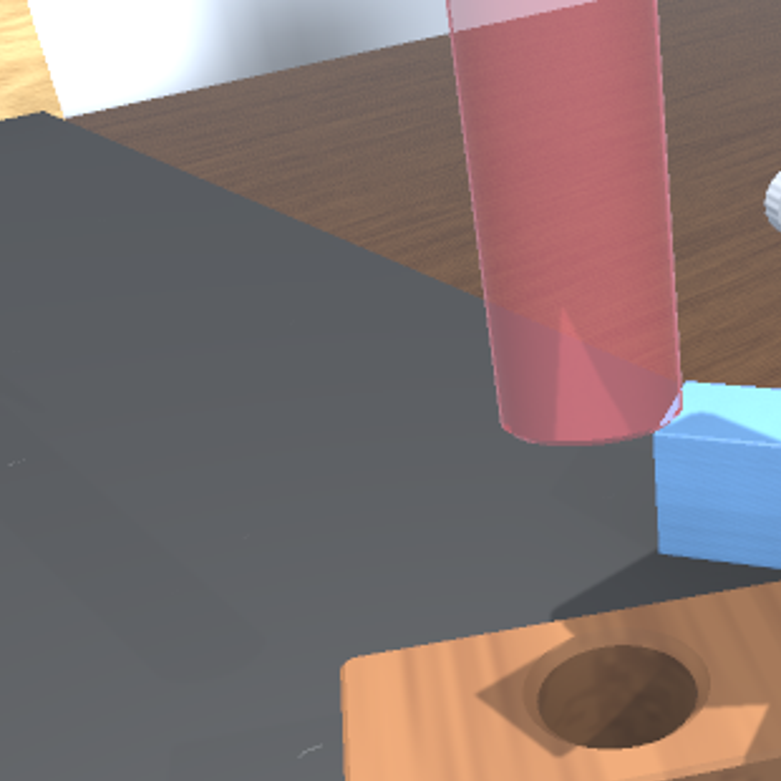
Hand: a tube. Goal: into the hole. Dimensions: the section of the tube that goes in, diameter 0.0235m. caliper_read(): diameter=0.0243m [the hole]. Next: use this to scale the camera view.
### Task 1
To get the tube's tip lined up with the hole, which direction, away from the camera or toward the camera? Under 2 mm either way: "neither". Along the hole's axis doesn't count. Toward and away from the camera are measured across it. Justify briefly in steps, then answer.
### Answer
Tip at (592, 420), hole at (616, 684)
Gap along the axis ≈ 44.3 mm
Pushed straight in, it lands at (615, 684)
Its miss has a component of 0.8 px away from the camera
Scale that way ≈ 4.27 px/mm
Offset = 0.8 / 4.27 = 0.2 mm
So: neither
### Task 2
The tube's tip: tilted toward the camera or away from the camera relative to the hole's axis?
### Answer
Toward
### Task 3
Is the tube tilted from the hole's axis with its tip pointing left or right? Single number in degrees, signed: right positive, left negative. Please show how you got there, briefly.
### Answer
Tip at (592, 420)
30 mm back along its center line: (568, 175)
If it were straight, that would be at (572, 185)
The difference has a component of 2.8 px left
At about 8.6 px/mm, that's 2.8 / 8.6 = 0.3 mm
Its back end leans asin(0.3 / 30) = 1° that way, so its tip points right
So: 1
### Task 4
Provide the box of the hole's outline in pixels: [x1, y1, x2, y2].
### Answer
[536, 635, 696, 739]
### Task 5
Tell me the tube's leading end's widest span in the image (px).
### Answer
164
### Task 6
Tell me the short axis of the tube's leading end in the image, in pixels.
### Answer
47
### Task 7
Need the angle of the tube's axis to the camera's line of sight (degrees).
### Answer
74
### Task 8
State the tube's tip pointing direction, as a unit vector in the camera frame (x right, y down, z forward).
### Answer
[0.08, 0.90, 0.42]
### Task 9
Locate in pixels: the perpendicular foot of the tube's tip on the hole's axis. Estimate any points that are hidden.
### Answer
(593, 420)
